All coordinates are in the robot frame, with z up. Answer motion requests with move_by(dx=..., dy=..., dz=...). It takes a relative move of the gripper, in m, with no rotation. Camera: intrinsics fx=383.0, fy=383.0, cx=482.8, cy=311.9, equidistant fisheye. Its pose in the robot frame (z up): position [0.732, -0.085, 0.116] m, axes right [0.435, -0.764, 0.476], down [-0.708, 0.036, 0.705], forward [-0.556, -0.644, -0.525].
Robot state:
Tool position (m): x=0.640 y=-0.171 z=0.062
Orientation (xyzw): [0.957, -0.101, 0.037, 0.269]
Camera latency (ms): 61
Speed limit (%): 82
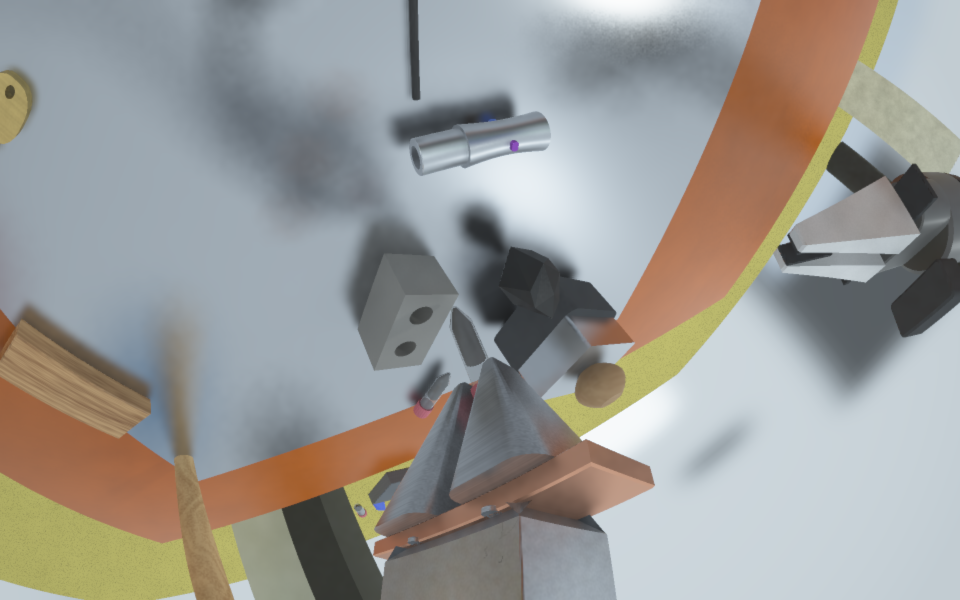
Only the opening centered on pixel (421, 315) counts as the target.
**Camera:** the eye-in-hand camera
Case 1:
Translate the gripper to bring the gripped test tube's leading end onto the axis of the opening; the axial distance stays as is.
move_by(dx=-0.008, dy=0.010, dz=0.000)
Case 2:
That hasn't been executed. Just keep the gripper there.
move_by(dx=0.000, dy=0.000, dz=0.000)
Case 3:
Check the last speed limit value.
82%
